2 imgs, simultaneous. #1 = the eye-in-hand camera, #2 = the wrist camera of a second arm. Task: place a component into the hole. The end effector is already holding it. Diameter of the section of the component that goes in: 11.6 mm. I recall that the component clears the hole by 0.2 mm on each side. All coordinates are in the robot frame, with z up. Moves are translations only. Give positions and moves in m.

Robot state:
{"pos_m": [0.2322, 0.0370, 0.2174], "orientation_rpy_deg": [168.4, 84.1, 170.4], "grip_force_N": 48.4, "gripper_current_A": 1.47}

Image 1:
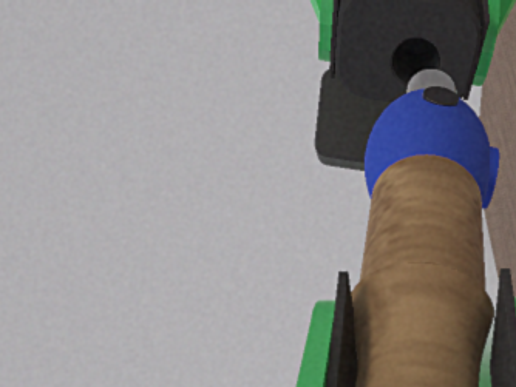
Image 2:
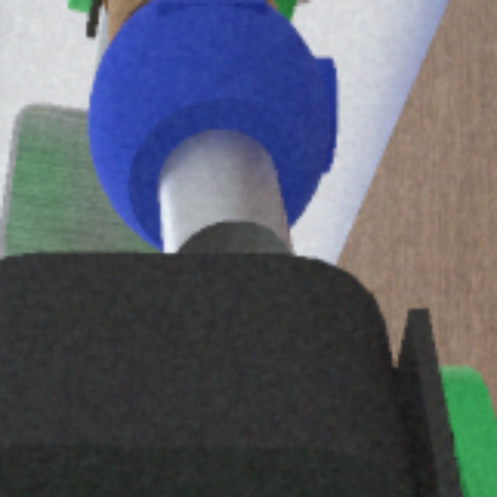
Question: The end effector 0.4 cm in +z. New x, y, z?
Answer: [0.2322, 0.0370, 0.2214]
